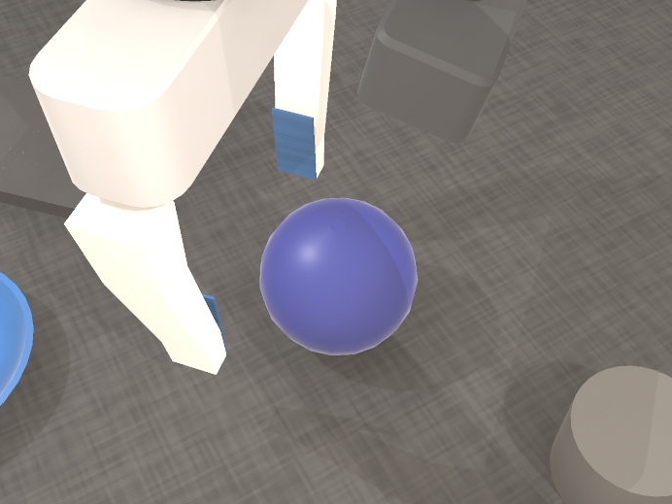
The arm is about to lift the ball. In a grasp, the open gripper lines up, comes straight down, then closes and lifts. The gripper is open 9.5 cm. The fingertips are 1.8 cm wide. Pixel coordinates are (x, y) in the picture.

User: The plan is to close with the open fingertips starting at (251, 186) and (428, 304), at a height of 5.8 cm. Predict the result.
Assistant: It slips out of the fingers as they lift.
